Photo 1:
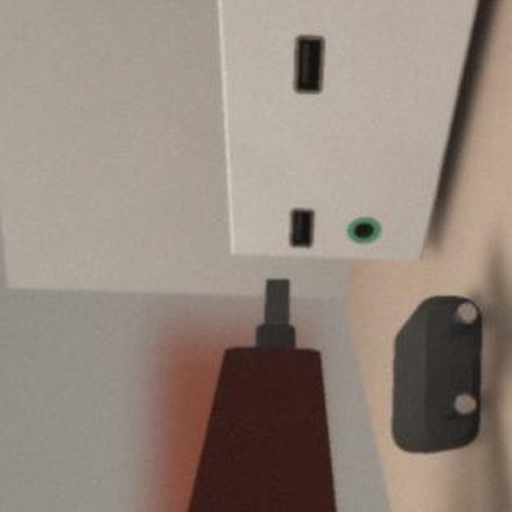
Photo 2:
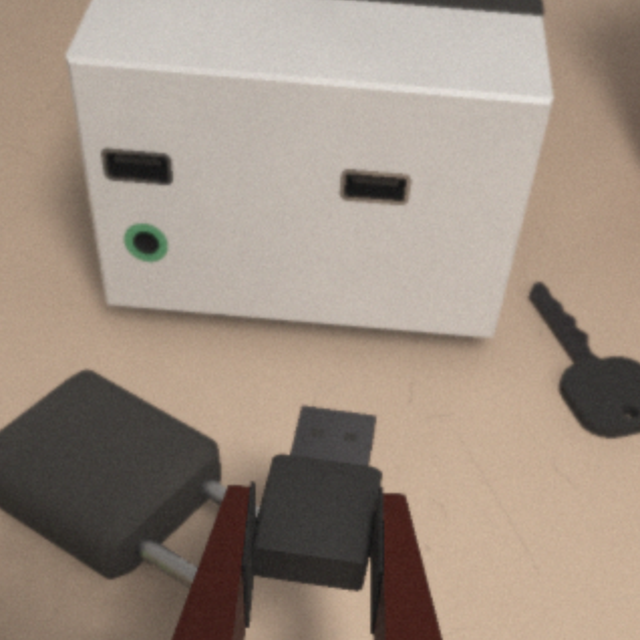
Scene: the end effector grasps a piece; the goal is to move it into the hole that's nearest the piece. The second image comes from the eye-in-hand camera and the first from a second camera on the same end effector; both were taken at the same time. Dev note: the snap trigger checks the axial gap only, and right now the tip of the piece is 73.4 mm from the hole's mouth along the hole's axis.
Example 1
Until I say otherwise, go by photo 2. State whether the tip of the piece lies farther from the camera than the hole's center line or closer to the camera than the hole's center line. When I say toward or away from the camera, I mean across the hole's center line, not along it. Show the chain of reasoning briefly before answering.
Photo 2: tip at (338, 419), hole at (375, 187)
Photo 1: tip at (278, 299), hole at (309, 65)
Let g be the gap along the axis, d the offset away from photo 2's camera, and s the offset to the right in photo 2
s ≈ -3.4 mm
In photo 2 it looks 34.3 mm out along the axis: 0.52 g + 0.85 d + 0.01 s = 34.3
In photo 1 it looks -4.9 mm across the axis (right is positive): 1.0 d = -4.9
Solving: g = 74.0 mm, d = -4.9 mm
Answer: closer

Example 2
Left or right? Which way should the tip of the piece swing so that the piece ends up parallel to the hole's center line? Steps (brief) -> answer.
Tip at (338, 419)
30 mm back along its center line: (307, 568)
If it were straight, that would be at (325, 570)
The difference has a component of 18.0 px left
At about 7.1 px/mm, that's 18.0 / 7.1 = 2.5 mm
Its tail end leans asin(2.5 / 30) = 5° that way, so its tip points right
Answer: left

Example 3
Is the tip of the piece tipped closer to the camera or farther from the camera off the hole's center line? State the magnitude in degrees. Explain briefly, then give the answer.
If it were straight, the piece would be seen about 45° from end-on
It's seen about 45° from end-on
Its tail end leans 45 - 45 = 0°
Answer: 0 degrees

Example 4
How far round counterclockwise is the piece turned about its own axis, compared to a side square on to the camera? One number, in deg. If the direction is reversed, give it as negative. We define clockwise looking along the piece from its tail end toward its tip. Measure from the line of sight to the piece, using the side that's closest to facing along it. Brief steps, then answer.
Across its tip, its midline runs from (301, 414) to (375, 424)
Square to the camera, that would run from (301, 411) to (375, 427)
So it's rolled about 5° counterclockwise
Answer: 5

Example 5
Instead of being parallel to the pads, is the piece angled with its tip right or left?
right
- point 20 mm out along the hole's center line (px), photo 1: (307, 115)
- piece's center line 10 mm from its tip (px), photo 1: (276, 341)
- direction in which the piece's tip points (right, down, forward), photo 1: [0.03, -0.88, 0.48]
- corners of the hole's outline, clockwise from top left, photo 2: (345, 173), (407, 178), (404, 201), (343, 196)
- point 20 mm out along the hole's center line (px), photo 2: (371, 245)
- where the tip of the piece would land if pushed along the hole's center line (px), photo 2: (360, 164)
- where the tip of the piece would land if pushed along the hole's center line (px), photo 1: (288, 78)

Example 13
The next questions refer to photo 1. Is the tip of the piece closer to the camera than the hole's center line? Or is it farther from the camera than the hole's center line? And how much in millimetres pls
farther, 3.5 mm

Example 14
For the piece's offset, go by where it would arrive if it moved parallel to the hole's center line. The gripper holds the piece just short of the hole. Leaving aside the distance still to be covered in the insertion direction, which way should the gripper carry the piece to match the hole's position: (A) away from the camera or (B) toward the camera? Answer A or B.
B
